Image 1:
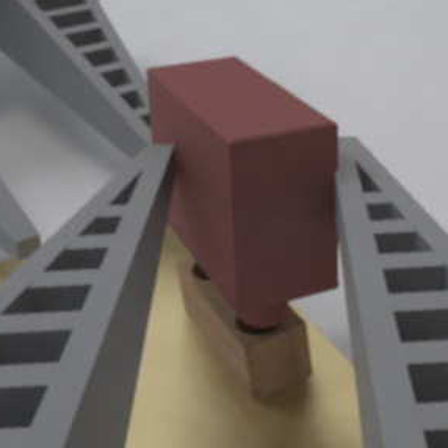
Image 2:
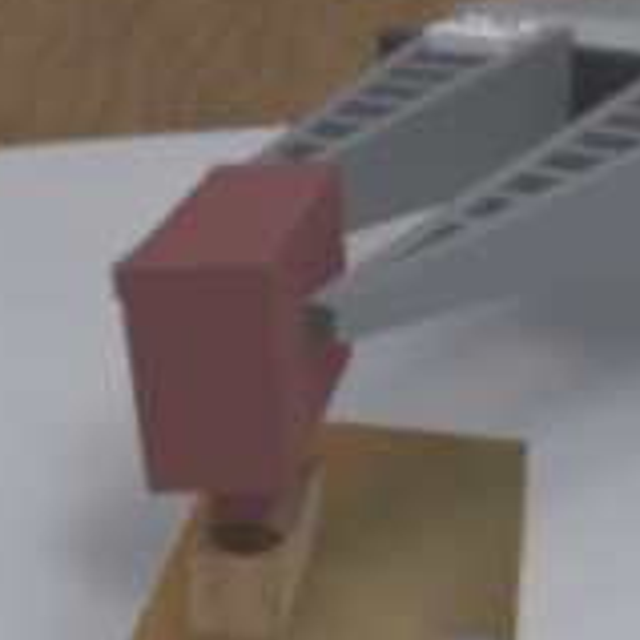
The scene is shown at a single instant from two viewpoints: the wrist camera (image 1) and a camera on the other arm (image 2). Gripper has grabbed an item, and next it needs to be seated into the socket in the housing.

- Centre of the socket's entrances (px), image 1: (236, 291)
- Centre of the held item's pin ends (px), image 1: (241, 288)
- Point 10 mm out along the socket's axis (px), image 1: (229, 243)
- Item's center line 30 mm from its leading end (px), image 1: (234, 126)
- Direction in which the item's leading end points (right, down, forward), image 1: [0.01, 0.94, 0.33]
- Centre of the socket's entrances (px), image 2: (259, 500)
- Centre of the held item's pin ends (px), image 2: (264, 474)
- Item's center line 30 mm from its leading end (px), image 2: (242, 254)
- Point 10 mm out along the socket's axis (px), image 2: (261, 429)
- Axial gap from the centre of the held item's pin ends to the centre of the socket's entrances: 2.3 mm
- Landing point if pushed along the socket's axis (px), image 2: (263, 490)
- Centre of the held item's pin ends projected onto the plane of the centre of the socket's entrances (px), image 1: (243, 299)
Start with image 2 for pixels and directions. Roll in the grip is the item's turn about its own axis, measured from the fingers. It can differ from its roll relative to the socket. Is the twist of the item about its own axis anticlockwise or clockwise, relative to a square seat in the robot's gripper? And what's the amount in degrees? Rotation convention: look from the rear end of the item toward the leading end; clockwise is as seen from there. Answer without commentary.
Anticlockwise, 23.5°
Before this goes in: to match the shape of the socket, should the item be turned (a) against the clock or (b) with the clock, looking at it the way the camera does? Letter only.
a
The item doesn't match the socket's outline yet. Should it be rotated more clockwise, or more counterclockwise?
It should be rotated more counterclockwise.
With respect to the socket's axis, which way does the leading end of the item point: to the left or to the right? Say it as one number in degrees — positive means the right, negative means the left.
7.0
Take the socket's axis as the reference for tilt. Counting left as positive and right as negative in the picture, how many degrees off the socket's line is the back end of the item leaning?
7.0°
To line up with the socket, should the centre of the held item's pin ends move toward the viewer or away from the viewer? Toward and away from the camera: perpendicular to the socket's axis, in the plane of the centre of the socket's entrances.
Toward
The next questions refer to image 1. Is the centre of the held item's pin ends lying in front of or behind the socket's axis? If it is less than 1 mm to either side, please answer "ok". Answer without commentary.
In front
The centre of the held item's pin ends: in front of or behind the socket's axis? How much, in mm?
In front, 2.8 mm
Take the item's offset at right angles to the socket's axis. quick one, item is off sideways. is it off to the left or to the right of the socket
to the right
